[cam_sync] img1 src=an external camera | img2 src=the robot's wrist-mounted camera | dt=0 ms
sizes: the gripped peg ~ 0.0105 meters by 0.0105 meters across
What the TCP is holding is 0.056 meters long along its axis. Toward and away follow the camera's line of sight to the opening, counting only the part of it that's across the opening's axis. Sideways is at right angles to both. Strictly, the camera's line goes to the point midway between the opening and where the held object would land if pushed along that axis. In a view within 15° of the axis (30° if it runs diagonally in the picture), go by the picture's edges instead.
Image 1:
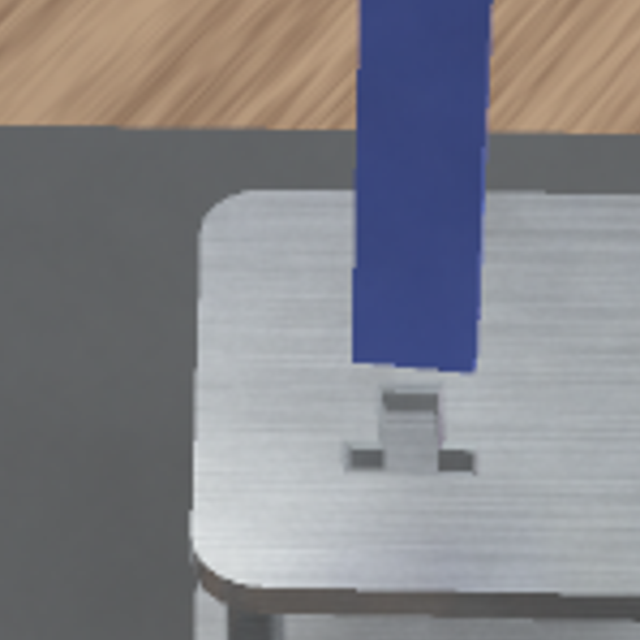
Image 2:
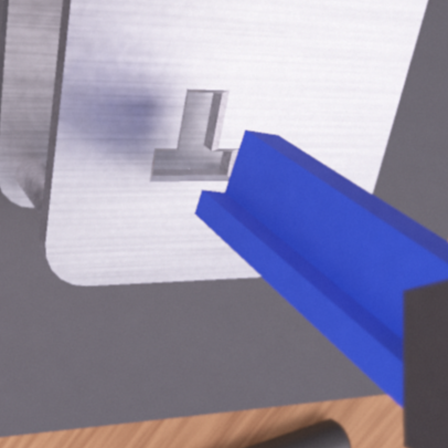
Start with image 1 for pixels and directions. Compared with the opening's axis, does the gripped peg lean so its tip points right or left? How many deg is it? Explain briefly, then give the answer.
Tip at (419, 330)
30 mm back along its center line: (428, 47)
If it were straight, that would be at (429, 46)
The difference has a component of 0.6 px left
At about 12.29 px/mm, that's 0.6 / 12.29 = 0.0 mm
Its rear end leans asin(0.0 / 30) = 0° that way
Final answer: 0 deg

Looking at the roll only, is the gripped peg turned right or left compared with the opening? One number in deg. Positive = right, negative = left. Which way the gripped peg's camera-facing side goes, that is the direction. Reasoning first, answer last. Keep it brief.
Across its tip, its midline runs from (358, 324) to (481, 336)
Matched to the opening, that would run from (358, 329) to (481, 331)
So it's rolled about 7° left
Final answer: -7

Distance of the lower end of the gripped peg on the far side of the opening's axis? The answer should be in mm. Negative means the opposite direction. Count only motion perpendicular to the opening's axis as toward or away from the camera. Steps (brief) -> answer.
Image 1: tip at (419, 330), opening at (411, 428)
Image 2: tip at (246, 175), opening at (199, 136)
Let g be the gap along the axis, d the offset away from image 1's camera, and s the offset to the right in image 1
s ≈ 0.5 mm
In image 1 it looks 8.3 mm out along the axis: 0.75 g + 0.66 d = 8.3
In image 2 it looks 0.4 mm across the axis (down is positive): -0.88 d - 0.48 s = 0.4
Solving: g = 11.7 mm, d = -0.7 mm
Final answer: -0.7

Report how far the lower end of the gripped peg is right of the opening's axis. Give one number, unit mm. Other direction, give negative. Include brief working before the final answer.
Tip at (419, 330), opening at (411, 428)
Gap along the axis ≈ 11.7 mm
Pushed straight in, it lands at (416, 433)
Its miss has a component of 5.3 px right
Scale that way ≈ 11.6 px/mm
Offset = 5.3 / 11.6 = 0.5 mm
Final answer: +0.5
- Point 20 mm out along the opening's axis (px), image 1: (417, 248)
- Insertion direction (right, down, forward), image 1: [0.03, 0.81, 0.58]
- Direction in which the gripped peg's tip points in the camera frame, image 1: [0.03, 0.81, 0.58]
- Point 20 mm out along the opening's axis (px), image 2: (281, 197)
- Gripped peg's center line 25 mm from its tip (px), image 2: (378, 275)
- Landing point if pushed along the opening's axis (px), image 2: (202, 142)
